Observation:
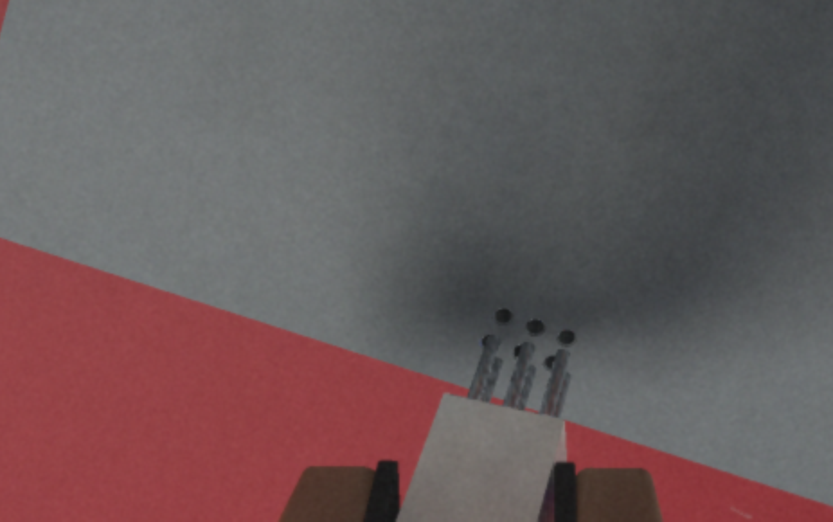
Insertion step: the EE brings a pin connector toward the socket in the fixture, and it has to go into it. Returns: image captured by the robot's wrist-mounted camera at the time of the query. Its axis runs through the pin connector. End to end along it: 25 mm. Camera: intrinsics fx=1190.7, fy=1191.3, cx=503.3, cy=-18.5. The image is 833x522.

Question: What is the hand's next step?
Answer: Swing the pin connector's back end 17 degrees to the right and 14 degrees nearer to the camera, pivoting on its tip. Roll it 24 degrees clockwise, as seen from its back end. Shift the pin connector 1.1 mm further from the camera. Then guide it straight in.
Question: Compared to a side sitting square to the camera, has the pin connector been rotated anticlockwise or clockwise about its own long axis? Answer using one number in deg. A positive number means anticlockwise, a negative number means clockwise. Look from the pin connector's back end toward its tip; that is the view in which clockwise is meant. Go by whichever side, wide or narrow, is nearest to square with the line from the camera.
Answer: 13
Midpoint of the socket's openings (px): (528, 340)
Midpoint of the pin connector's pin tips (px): (529, 357)
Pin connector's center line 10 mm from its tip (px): (501, 447)
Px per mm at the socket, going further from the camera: 7.8
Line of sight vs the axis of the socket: 40 degrees
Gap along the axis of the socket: 3.7 mm
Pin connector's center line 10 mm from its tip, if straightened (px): (531, 433)
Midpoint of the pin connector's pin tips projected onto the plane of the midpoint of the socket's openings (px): (528, 332)
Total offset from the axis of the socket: 1.1 mm
